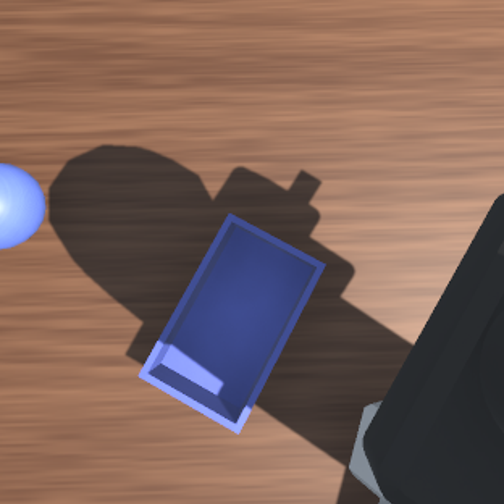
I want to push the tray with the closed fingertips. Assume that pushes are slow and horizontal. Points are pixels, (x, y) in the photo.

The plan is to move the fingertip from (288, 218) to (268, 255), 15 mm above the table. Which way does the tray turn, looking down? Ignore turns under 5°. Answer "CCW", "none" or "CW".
none
